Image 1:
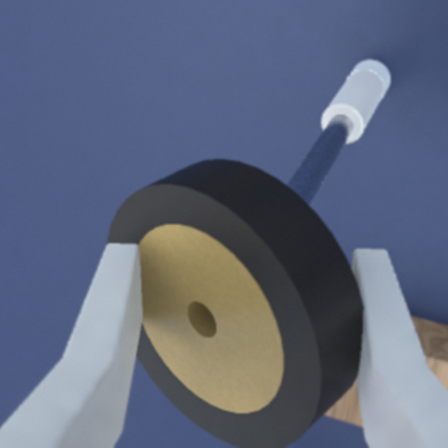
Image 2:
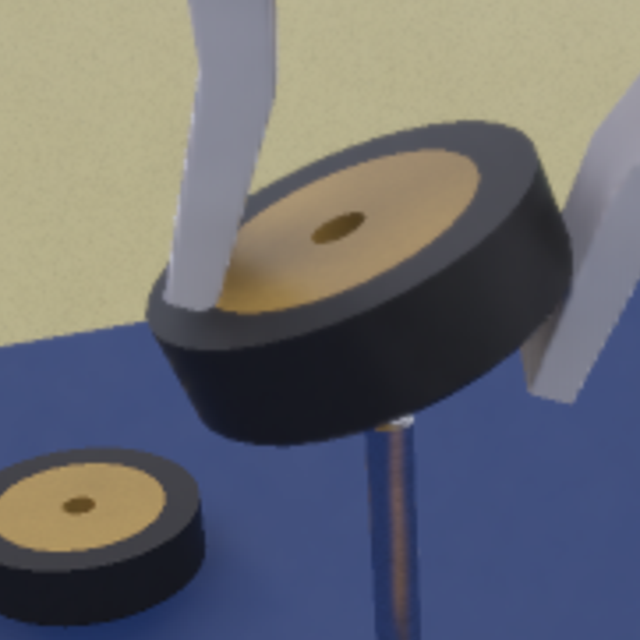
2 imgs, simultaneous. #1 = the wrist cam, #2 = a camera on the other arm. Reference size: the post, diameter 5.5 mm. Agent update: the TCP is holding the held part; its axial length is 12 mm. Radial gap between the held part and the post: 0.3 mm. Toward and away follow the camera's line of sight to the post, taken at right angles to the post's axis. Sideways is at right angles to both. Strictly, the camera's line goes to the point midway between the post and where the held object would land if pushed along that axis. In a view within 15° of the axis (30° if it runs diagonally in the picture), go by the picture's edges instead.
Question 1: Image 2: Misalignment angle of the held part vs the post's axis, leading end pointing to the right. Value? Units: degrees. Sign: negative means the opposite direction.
+20
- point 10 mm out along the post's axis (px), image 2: [384, 334]
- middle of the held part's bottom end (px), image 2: [384, 326]
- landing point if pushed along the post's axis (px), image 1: [276, 245]
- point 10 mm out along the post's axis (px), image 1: [260, 255]
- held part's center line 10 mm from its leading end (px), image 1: [211, 313]
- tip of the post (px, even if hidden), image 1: [278, 226]
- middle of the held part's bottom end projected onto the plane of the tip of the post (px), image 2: [389, 432]
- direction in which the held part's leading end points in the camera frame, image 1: [0.67, -0.30, 0.68]
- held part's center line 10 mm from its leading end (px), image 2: [346, 246]
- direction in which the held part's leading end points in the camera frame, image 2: [0.35, 0.76, 0.55]
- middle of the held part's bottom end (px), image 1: [253, 284]

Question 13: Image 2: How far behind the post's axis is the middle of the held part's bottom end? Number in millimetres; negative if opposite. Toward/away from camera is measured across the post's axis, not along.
-4

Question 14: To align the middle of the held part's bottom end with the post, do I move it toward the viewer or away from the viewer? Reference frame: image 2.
away
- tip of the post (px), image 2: [388, 415]
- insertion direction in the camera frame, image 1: [0.36, -0.37, 0.86]

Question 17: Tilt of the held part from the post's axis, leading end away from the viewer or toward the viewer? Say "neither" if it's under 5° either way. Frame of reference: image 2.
neither
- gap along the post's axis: 13 mm

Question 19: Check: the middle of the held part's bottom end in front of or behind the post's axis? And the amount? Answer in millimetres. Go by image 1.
behind, 4 mm
